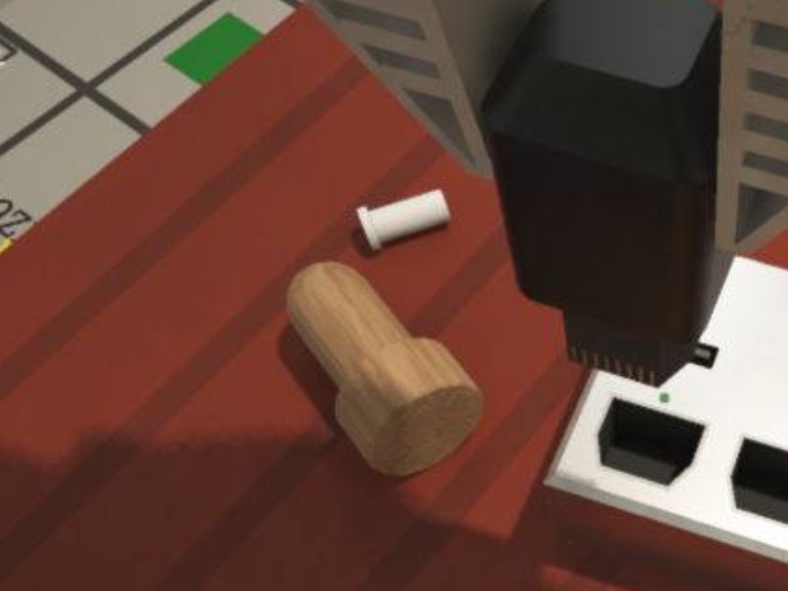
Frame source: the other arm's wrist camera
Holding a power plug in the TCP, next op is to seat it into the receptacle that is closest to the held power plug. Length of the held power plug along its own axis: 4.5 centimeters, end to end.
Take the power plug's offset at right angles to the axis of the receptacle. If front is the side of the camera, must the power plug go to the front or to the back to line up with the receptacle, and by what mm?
To the back, 6.5 mm.

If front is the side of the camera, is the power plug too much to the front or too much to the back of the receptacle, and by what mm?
Too much to the front, 6.5 mm.

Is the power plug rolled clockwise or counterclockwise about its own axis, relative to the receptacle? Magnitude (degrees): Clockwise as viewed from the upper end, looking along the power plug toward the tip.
Clockwise, 1 degree

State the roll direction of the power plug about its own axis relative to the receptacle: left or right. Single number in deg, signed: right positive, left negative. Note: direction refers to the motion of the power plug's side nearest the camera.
-1

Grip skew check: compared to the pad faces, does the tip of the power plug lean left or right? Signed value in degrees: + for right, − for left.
0

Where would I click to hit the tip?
[631, 334]

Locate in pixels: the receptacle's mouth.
[646, 443]

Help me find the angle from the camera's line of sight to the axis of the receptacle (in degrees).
27 degrees

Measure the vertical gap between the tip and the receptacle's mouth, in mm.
43.2 mm

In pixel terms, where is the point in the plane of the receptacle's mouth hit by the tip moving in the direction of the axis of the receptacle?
[634, 476]

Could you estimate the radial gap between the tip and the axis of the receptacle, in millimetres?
6.8 mm
